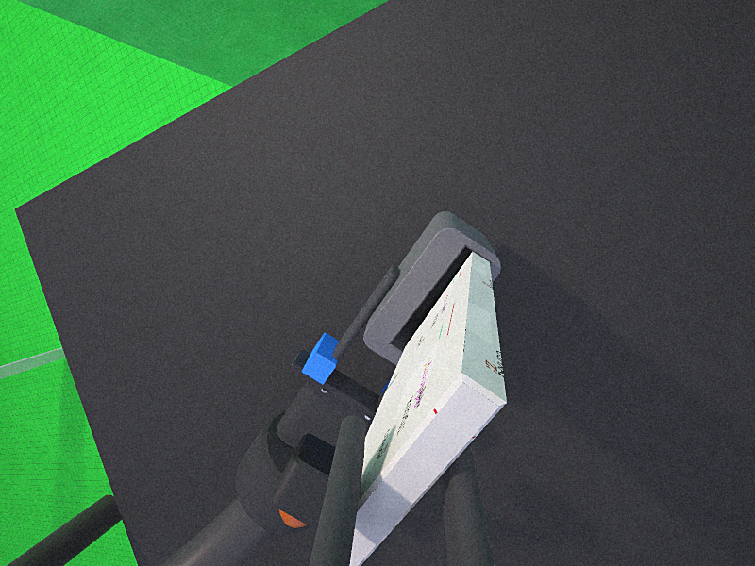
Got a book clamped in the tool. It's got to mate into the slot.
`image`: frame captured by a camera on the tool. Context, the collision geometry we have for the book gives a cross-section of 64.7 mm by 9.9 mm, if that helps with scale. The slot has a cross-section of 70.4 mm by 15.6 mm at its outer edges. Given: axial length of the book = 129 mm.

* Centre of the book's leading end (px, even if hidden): (445, 306)
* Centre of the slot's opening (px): (437, 306)
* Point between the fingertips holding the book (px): (402, 444)
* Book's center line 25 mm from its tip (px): (440, 322)
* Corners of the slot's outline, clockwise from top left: (465, 246), (490, 263), (412, 358), (390, 344)
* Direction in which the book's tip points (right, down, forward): [0.26, -0.24, 0.93]
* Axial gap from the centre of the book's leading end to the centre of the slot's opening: 3.3 mm
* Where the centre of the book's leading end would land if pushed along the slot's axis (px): (444, 303)
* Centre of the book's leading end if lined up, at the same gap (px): (437, 309)
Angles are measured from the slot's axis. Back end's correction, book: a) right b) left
a
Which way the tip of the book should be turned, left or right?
It should be turned to the left.
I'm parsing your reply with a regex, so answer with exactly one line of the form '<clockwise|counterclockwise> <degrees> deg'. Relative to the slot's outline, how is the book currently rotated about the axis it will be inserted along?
counterclockwise 3 deg
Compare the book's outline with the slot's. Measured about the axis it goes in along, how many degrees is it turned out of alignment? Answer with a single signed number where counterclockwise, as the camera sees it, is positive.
+3 degrees
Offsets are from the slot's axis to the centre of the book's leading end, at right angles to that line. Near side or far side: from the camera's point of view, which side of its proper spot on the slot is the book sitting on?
Near side
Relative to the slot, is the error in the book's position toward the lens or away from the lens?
Toward the lens
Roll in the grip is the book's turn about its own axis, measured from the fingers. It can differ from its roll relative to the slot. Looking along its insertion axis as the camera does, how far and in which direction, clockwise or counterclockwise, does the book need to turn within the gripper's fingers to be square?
It needs to turn 27° counterclockwise in the fingers.
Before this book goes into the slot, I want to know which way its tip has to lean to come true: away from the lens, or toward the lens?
Toward the lens
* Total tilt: 9°
